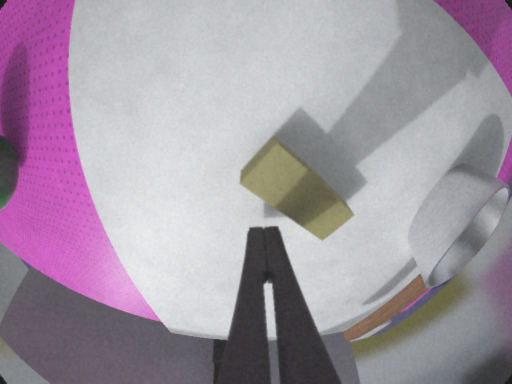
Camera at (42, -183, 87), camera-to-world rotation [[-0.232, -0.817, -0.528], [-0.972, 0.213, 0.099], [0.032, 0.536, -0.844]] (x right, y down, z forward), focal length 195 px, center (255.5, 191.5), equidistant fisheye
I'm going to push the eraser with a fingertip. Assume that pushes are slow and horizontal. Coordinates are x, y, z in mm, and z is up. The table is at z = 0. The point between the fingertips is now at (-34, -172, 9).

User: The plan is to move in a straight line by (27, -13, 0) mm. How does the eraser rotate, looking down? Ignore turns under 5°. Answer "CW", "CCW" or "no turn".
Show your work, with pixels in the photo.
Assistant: The push goes from (263, 233) to (278, 188).
In the photo, it goes mostly up.
The center of mass is at (302, 194).
The push's line passes left of the center of mass.
Pushing up, left of the center of mass, turns it clockwise.
Answer: CW

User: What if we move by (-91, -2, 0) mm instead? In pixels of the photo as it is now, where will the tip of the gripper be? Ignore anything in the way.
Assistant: (286, 300)

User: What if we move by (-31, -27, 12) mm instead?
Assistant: (317, 270)
